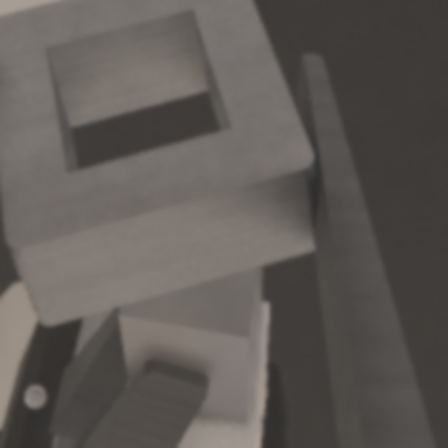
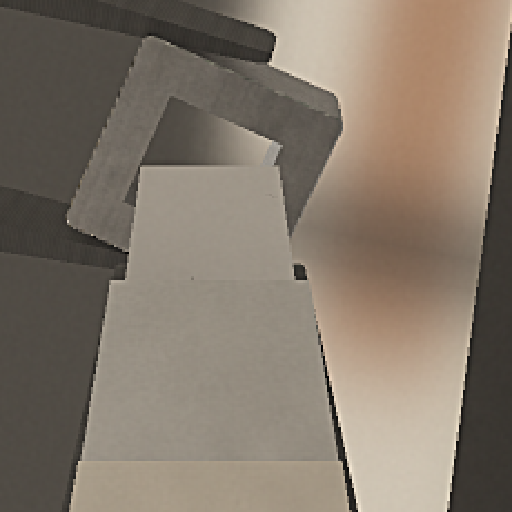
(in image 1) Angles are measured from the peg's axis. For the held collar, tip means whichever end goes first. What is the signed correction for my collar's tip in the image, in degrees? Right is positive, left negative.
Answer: -6°
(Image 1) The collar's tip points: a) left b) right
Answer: b
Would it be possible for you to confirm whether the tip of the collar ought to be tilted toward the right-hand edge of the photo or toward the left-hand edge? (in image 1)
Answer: It ought to be tilted toward the left-hand edge.
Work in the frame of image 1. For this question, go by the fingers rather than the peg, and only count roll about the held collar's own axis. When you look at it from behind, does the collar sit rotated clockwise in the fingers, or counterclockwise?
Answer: counterclockwise
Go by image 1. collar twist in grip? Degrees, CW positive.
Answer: -12°
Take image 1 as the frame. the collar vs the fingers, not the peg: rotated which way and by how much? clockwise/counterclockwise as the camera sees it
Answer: counterclockwise, 12°
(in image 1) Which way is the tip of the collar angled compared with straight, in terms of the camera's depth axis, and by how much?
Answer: Toward the camera, 5°
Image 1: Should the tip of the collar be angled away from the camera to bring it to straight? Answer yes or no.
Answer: yes
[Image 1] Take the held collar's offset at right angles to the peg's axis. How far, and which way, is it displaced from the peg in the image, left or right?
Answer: 4.6 mm left
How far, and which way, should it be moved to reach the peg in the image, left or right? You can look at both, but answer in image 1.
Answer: 4.6 mm right
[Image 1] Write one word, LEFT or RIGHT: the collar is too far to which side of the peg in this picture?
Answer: LEFT
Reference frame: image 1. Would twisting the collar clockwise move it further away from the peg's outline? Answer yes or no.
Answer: No
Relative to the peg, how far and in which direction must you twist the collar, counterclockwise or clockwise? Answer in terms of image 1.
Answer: Twist it 24° clockwise.
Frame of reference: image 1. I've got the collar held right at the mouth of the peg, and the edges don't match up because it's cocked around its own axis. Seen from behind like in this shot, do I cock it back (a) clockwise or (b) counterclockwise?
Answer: a
